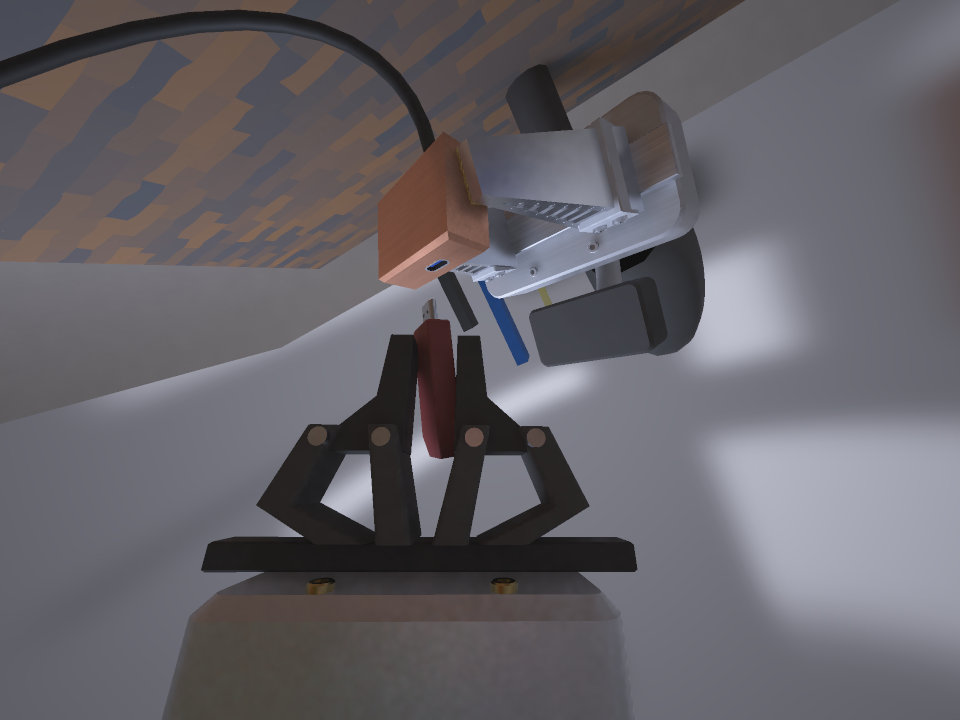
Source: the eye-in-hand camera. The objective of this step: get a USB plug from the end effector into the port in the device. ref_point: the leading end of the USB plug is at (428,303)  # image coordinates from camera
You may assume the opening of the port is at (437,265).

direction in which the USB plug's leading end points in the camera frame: [-0.12, -0.98, 0.15]
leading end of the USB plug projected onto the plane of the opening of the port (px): (427,265)
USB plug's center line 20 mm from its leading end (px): (434,368)
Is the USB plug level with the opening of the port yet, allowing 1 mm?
no
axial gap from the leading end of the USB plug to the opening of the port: 12.2 mm
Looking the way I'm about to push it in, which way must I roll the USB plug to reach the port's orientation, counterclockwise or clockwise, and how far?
Clockwise, 15°.
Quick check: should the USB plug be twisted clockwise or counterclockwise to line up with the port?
clockwise
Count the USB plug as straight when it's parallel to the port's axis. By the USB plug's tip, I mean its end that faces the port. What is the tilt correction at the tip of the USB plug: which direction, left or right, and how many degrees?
Right, 3°
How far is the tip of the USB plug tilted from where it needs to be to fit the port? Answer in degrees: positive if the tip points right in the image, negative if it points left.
-3°
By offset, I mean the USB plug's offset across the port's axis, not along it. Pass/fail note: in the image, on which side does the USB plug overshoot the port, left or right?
Left
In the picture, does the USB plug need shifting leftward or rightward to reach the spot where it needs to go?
It needs shifting rightward.
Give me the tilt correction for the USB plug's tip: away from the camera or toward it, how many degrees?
Toward the camera, 2°
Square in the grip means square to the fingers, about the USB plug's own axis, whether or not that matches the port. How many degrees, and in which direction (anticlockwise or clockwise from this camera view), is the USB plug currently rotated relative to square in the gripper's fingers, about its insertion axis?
26°, clockwise
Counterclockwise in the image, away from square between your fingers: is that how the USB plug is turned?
No
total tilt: 4°
